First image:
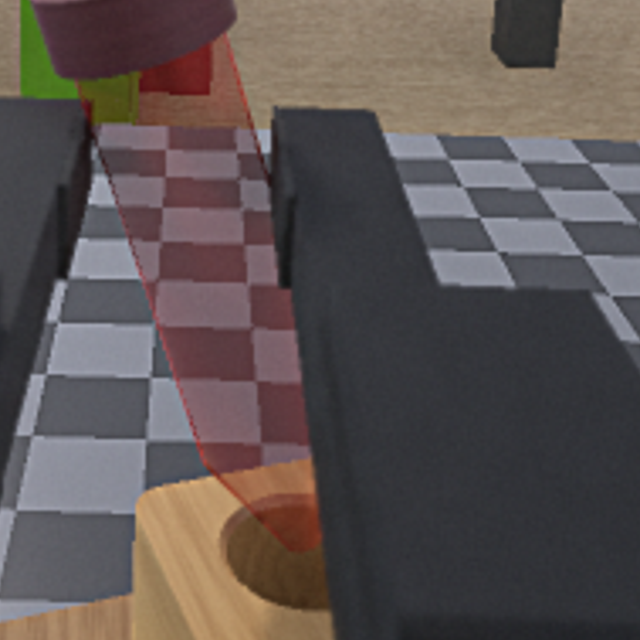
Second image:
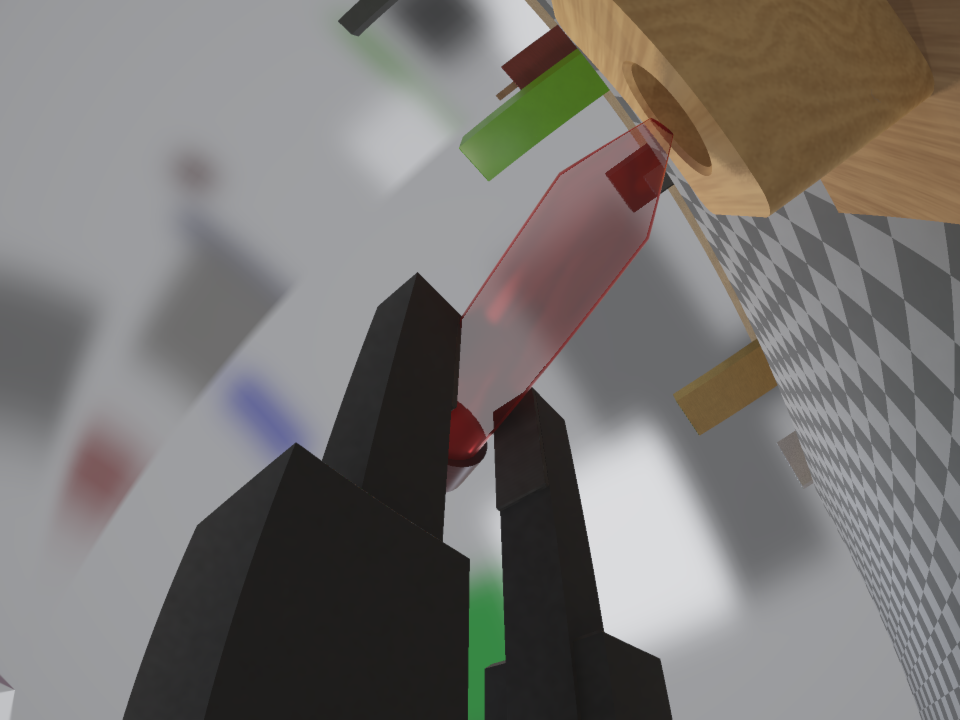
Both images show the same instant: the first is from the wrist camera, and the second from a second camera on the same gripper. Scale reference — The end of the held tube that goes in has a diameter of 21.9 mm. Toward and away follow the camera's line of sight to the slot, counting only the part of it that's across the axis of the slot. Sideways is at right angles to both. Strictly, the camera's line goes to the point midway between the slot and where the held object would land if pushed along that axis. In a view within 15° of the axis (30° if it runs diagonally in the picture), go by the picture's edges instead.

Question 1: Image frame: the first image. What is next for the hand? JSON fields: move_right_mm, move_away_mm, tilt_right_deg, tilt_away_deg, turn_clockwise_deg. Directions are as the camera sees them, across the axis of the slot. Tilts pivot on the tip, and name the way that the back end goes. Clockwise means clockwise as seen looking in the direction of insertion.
{"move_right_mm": 0.5, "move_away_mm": 0.6, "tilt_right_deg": 18, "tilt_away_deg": 4, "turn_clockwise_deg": 0}
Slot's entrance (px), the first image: (305, 548)
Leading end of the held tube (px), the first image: (303, 540)
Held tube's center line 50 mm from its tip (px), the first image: (214, 259)
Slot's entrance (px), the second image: (666, 118)
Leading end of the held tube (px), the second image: (661, 126)
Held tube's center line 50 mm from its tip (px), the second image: (520, 320)
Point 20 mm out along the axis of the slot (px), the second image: (586, 176)
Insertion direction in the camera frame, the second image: [0.76, -0.54, -0.37]
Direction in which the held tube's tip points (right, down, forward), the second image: [0.52, -0.72, -0.46]
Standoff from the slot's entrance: 1.9 mm
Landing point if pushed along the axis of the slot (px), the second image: (669, 121)
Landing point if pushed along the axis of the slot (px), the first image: (302, 550)

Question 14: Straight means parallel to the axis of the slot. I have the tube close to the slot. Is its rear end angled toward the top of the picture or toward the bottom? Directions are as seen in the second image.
Bottom

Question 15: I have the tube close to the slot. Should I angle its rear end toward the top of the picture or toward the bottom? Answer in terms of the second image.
Top
